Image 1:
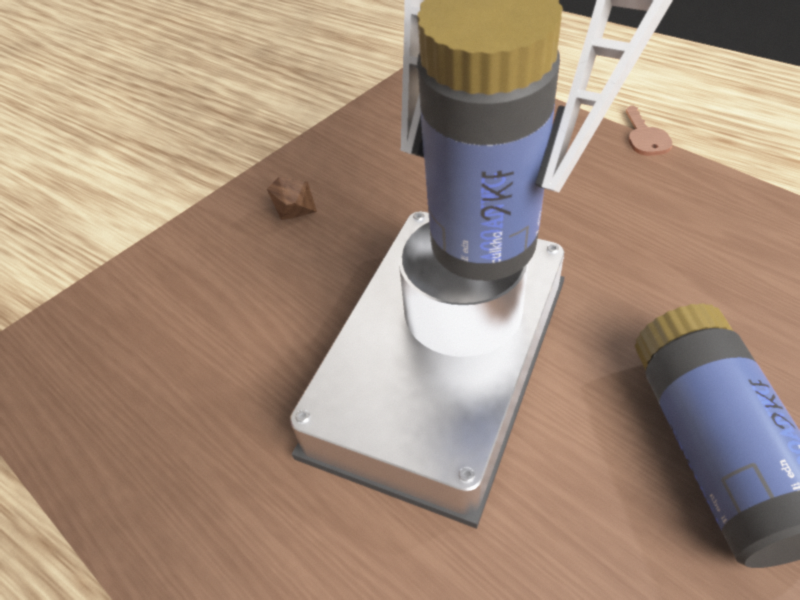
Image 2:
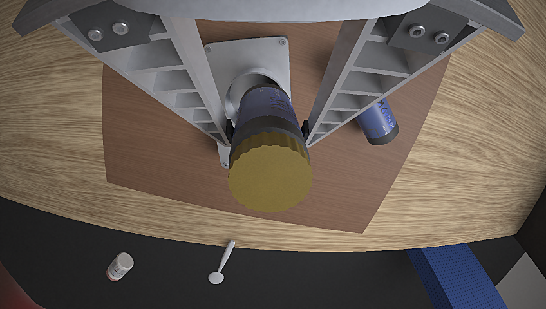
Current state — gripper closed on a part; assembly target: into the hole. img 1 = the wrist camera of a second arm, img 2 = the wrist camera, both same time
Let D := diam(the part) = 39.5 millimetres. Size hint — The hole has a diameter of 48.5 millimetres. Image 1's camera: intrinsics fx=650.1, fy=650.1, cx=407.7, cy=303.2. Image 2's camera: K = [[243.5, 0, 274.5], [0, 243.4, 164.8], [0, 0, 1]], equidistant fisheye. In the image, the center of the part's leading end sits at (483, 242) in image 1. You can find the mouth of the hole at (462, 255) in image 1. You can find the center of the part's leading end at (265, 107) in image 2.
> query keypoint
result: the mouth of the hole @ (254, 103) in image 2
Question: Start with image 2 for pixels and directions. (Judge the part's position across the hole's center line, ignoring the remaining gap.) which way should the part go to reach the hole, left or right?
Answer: left
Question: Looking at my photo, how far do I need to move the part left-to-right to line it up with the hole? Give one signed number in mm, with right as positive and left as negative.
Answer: -9 mm
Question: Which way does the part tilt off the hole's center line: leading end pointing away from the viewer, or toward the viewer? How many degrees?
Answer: 4° toward
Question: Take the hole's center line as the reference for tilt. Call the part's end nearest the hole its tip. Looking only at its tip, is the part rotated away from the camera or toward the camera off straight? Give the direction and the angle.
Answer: Toward the camera, 4°
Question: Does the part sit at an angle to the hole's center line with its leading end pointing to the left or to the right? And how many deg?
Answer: 1° left
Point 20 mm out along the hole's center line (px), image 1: (463, 218)
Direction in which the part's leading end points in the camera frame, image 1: [0.08, 0.58, 0.81]
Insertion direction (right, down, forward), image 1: [0.06, 0.64, 0.77]
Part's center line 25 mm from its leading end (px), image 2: (266, 120)
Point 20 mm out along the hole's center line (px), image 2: (253, 110)
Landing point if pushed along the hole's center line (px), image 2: (265, 103)
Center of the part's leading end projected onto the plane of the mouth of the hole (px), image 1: (482, 262)
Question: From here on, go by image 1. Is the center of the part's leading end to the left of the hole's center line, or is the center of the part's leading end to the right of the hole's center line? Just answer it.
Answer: Right
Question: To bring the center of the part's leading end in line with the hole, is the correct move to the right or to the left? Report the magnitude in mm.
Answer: 8 mm left
